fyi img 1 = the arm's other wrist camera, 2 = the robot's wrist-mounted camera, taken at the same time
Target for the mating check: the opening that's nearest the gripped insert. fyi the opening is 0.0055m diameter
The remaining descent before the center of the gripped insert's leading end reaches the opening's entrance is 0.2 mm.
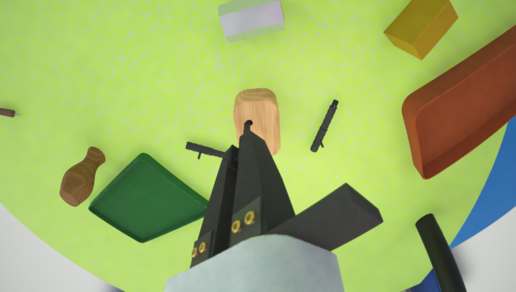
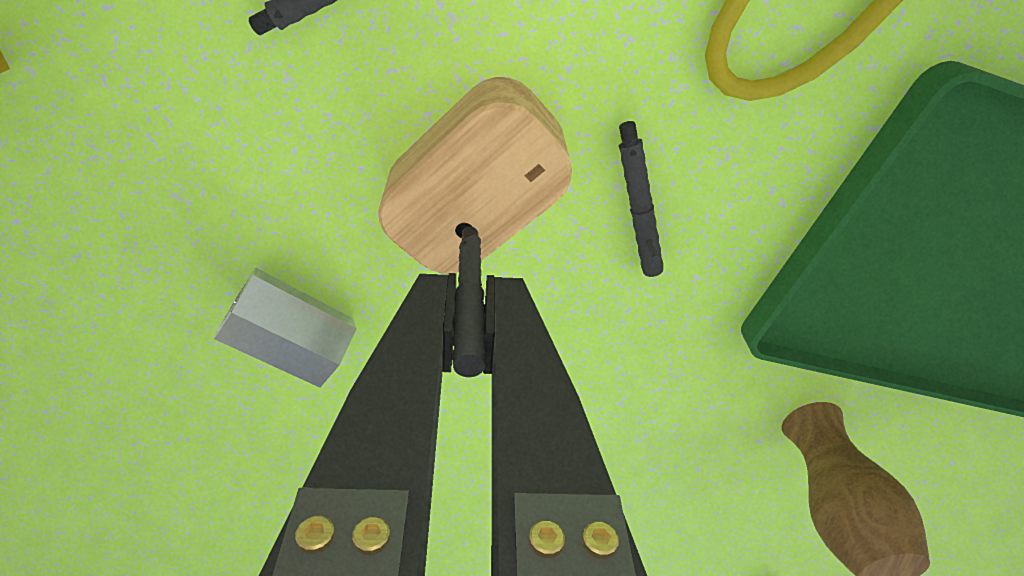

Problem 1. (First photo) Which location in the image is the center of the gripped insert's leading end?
(247, 123)
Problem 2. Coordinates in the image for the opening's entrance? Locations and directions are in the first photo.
(249, 122)
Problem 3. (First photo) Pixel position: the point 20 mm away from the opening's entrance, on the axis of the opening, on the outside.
(248, 138)
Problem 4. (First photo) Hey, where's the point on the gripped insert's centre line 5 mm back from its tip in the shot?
(247, 127)
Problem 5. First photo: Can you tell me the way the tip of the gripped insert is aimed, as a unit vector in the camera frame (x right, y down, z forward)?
[0.00, -0.63, 0.78]
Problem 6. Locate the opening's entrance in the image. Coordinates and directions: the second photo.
(464, 230)
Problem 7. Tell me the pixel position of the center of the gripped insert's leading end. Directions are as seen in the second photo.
(470, 233)
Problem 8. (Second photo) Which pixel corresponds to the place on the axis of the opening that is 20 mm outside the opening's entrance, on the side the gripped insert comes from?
(461, 270)
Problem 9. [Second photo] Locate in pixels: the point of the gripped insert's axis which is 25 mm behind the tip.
(469, 284)
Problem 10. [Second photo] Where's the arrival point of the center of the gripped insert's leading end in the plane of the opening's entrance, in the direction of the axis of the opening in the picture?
(470, 232)
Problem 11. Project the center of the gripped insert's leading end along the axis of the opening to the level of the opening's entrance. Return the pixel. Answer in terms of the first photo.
(247, 123)
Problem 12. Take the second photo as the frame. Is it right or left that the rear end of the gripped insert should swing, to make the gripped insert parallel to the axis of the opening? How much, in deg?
1.4 deg left
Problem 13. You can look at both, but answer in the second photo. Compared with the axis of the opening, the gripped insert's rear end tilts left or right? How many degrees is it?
1.4 deg right
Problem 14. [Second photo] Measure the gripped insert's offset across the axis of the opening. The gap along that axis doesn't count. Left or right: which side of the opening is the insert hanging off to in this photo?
right
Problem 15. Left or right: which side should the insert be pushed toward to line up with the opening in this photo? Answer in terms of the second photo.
left
